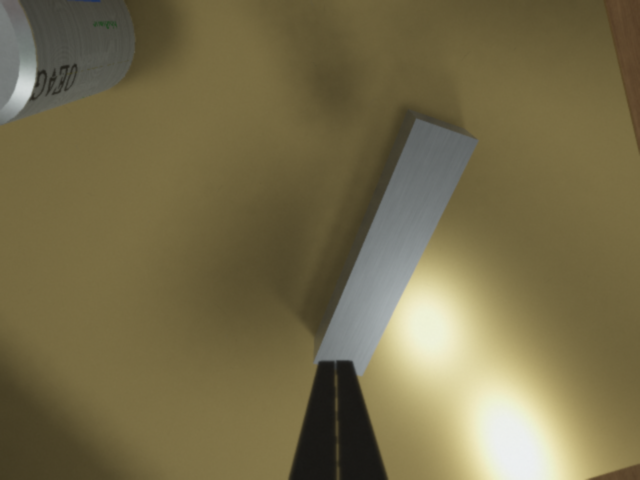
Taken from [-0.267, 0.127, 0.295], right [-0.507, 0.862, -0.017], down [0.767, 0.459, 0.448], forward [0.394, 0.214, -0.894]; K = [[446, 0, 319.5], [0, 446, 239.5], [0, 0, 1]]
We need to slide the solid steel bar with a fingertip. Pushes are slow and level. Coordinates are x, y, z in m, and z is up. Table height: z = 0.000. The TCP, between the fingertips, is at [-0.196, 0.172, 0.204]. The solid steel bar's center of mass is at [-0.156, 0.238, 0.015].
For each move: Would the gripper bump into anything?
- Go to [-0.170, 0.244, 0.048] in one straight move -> No
